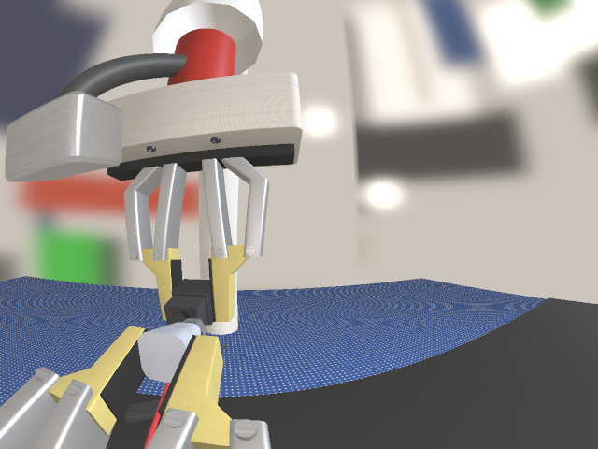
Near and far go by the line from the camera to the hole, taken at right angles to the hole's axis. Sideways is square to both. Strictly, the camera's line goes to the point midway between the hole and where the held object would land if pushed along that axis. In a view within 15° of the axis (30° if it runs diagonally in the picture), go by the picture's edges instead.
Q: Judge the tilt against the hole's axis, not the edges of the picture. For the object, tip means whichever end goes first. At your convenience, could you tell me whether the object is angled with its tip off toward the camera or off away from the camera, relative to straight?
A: Away
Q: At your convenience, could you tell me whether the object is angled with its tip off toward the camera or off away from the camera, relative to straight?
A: Away
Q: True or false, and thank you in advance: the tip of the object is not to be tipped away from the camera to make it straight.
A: True
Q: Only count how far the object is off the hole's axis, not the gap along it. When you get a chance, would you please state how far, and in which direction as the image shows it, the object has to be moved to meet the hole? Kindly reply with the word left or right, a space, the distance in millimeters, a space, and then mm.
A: left 6.6 mm
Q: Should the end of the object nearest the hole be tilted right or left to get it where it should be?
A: left
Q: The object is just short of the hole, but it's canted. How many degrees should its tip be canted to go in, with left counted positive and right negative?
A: +7°
